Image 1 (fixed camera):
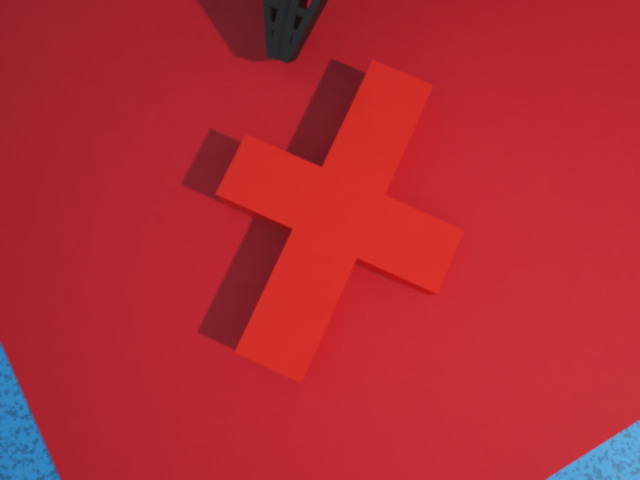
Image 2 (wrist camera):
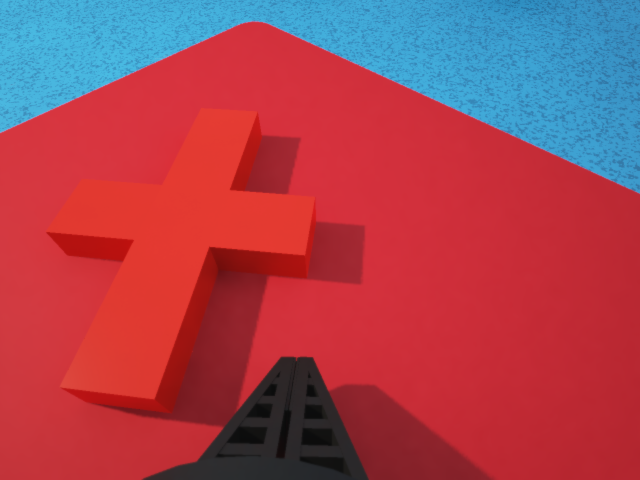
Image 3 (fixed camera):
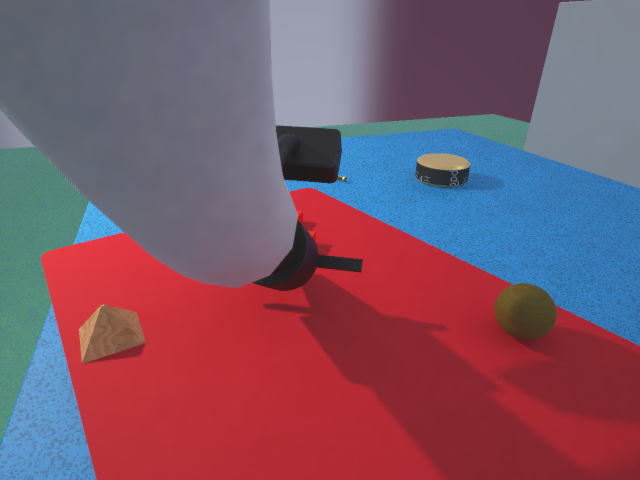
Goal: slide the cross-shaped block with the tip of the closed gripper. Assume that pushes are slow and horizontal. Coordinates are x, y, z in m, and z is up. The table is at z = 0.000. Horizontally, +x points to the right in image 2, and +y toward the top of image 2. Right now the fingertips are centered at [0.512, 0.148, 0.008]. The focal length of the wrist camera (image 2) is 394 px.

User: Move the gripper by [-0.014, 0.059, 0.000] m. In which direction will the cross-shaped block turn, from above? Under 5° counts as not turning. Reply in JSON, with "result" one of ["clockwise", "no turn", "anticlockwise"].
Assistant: {"result": "anticlockwise"}

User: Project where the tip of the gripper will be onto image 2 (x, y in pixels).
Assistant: [265, 225]

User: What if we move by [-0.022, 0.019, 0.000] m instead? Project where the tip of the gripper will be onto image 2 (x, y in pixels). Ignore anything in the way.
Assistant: [233, 319]

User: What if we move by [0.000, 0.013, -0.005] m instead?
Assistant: [299, 344]

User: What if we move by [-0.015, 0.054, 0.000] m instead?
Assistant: [264, 235]

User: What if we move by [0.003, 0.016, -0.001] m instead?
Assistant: [309, 329]

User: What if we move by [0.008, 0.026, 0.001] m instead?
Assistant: [324, 299]

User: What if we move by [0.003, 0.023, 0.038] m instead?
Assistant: [302, 241]
